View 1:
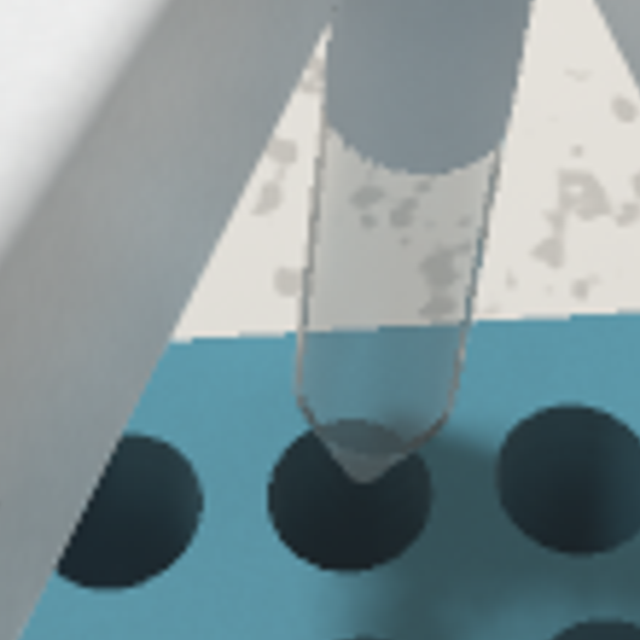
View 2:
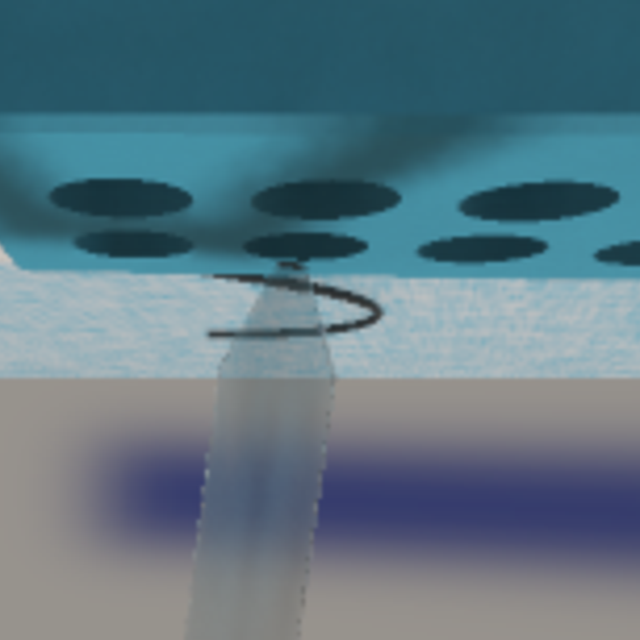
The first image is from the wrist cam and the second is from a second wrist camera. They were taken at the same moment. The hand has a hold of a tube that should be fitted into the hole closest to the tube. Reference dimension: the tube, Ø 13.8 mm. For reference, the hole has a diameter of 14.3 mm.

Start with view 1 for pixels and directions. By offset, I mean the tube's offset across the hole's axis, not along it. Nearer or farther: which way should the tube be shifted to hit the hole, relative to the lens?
Nearer

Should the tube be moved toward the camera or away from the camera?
toward the camera

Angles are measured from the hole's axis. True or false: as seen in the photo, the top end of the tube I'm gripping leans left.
False
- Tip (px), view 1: (363, 463)
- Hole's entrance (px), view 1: (350, 493)
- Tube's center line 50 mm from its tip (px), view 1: (421, 67)
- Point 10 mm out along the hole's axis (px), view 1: (350, 423)
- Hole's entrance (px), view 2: (304, 247)
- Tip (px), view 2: (291, 265)
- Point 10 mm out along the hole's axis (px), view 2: (299, 336)
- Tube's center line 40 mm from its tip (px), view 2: (246, 601)
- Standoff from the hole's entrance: 1.7 mm
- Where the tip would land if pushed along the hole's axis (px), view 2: (292, 250)
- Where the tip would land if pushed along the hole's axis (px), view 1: (363, 474)

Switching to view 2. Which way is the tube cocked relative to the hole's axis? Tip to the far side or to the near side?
Far side

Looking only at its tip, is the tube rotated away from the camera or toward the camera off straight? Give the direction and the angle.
Away from the camera, 2.4°
